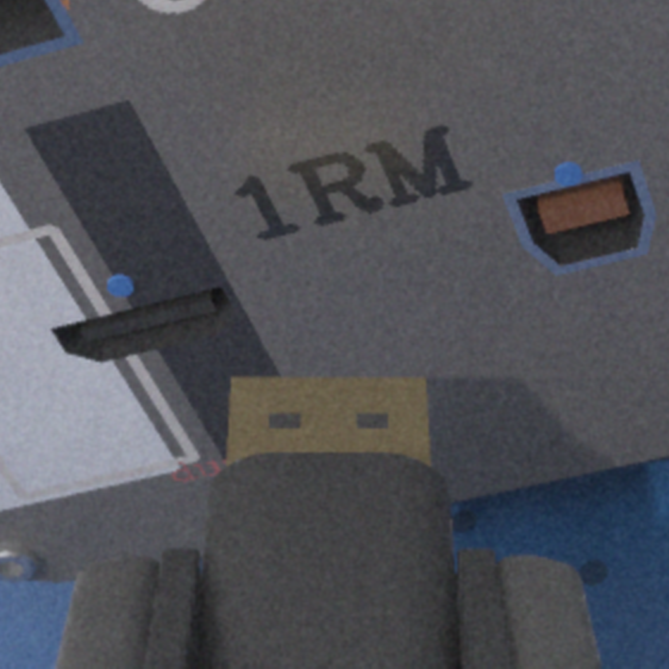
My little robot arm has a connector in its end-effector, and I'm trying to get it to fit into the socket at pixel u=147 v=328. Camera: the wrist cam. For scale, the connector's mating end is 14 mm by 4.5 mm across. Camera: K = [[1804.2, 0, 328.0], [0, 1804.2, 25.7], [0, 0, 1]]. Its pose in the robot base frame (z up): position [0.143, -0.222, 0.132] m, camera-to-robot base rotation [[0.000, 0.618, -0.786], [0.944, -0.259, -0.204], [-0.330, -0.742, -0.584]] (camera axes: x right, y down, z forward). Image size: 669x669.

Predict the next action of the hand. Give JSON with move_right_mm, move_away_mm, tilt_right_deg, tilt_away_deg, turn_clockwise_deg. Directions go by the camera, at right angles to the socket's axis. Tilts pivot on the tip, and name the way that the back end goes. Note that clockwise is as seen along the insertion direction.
{"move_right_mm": -14.0, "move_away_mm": 5.6, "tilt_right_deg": 0, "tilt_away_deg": 0, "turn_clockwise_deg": -19}
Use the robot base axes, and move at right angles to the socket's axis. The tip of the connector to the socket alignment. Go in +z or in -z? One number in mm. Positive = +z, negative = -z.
0.4
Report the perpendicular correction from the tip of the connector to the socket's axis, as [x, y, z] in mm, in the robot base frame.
[0.0, -15.1, 0.4]
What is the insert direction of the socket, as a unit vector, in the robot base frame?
[-1.00, 0.00, 0.00]
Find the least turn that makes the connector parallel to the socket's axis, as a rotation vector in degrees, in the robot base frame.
[0, 0, 0]
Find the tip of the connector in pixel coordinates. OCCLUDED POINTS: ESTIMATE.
(328, 395)
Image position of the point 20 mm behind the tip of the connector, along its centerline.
(328, 638)
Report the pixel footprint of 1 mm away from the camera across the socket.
8.6
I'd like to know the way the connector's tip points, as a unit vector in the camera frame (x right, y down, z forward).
[0.00, -0.62, 0.79]
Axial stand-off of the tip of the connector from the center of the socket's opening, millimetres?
10.7 mm
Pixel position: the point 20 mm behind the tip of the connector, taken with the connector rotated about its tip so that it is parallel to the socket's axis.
(328, 638)
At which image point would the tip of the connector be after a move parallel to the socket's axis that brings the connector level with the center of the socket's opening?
(328, 287)
